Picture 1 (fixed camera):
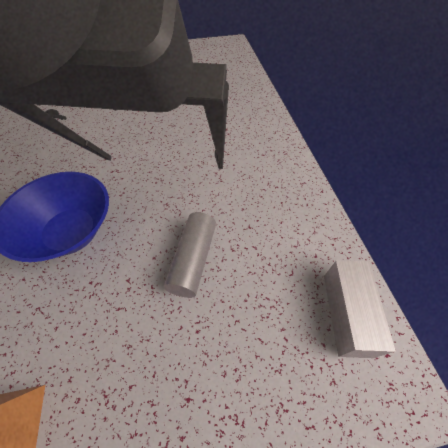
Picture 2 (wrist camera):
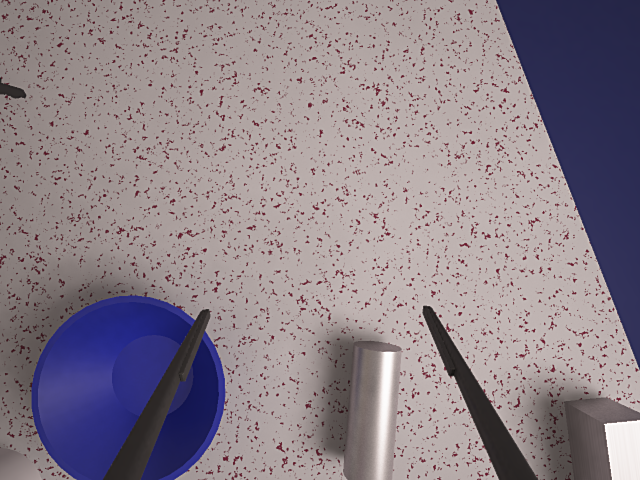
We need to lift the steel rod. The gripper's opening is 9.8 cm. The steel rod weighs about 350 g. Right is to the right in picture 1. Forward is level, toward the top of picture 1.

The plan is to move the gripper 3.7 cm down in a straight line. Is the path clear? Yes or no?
Yes
